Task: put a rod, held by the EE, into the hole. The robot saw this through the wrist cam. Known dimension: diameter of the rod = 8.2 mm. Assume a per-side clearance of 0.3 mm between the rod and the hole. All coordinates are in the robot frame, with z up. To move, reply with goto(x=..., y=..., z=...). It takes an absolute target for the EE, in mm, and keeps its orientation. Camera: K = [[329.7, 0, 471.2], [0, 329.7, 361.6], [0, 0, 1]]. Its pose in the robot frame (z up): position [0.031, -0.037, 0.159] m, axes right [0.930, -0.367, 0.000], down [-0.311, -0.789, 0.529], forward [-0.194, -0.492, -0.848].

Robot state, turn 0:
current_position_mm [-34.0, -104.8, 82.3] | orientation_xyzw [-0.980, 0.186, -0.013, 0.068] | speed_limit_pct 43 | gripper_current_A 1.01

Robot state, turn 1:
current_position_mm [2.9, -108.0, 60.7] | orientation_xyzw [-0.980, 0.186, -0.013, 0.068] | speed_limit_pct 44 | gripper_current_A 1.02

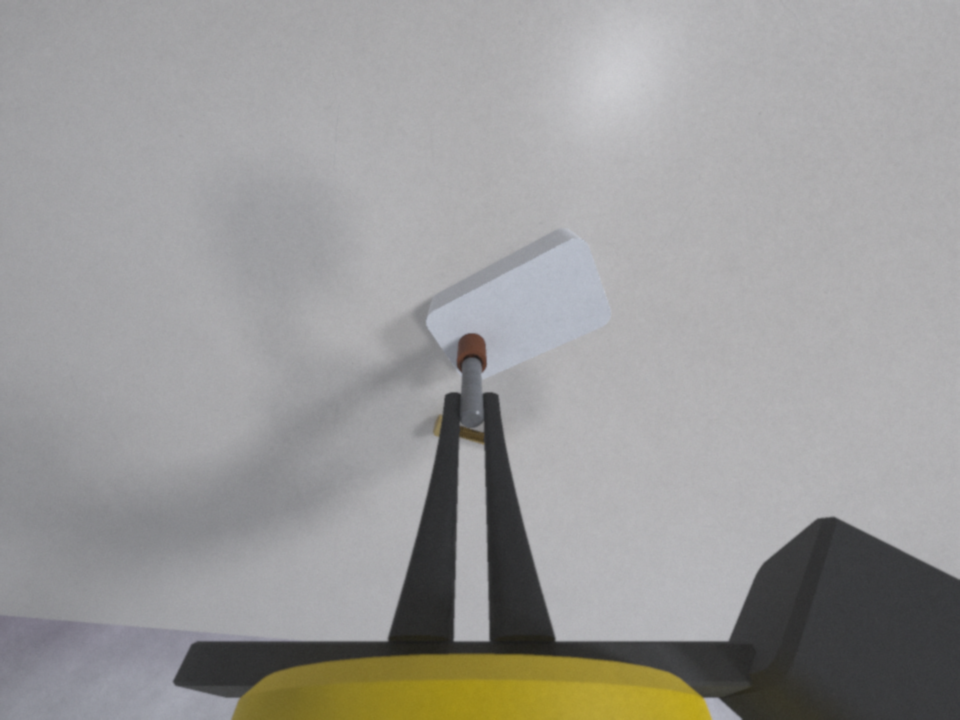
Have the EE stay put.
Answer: goto(x=2.9, y=-108.0, z=60.7)
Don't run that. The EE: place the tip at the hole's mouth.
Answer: goto(x=3.0, y=-108.0, z=59.6)
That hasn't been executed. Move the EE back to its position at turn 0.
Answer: goto(x=-34.0, y=-104.8, z=82.3)
